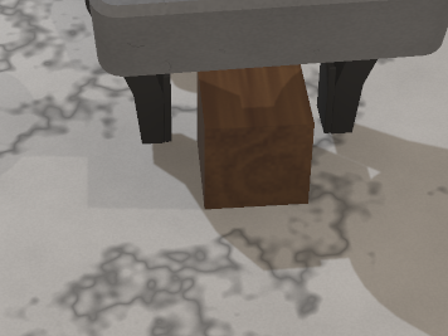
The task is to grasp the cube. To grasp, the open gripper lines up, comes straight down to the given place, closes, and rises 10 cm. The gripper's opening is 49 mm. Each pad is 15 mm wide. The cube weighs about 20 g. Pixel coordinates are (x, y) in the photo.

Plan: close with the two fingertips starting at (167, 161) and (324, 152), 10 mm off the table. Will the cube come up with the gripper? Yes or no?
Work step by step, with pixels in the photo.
Way in: clear.
The fingers overlap it by 22 mm from their tips.
Width at the pads: 31 mm
Once gripped, the pads press on it head-on.
Weight: about 20 g
Center of mass: (252, 133), 4 mm horizontally from the middle of where it's gripped
The pads can hold that.
Answer: Yes
